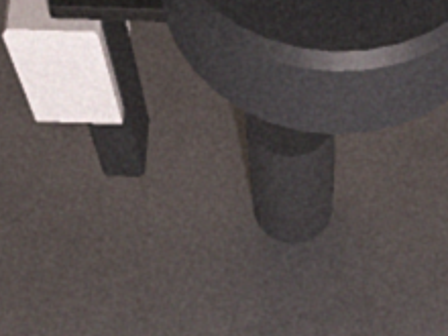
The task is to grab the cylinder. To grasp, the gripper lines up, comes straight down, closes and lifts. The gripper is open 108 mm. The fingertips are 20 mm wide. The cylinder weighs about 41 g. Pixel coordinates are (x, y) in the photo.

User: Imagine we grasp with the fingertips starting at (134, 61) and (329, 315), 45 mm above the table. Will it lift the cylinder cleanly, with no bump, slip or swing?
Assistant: No
